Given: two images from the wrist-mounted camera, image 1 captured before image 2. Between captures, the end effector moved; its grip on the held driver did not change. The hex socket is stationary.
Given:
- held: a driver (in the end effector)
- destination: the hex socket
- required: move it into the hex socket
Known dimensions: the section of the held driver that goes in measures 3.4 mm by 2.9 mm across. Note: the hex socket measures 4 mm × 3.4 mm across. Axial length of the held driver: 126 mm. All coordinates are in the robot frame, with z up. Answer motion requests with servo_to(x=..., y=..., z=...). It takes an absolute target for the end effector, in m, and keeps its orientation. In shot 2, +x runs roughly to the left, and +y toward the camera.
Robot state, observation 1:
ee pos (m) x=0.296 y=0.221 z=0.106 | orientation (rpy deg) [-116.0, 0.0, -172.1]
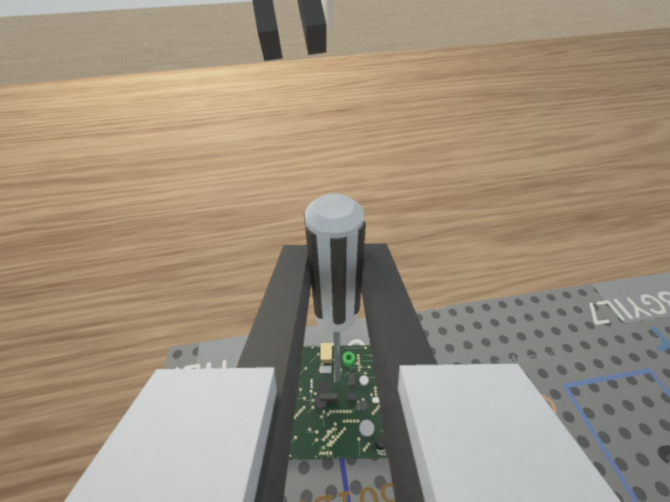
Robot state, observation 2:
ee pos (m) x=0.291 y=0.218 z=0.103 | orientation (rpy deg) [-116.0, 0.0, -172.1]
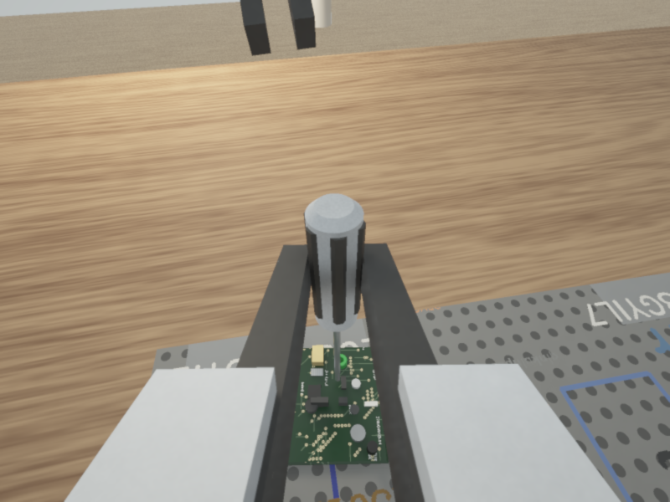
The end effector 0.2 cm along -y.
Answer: servo_to(x=0.291, y=0.216, z=0.103)

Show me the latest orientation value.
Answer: [-116.0, 0.0, -172.1]

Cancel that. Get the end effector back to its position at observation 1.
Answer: servo_to(x=0.296, y=0.221, z=0.106)
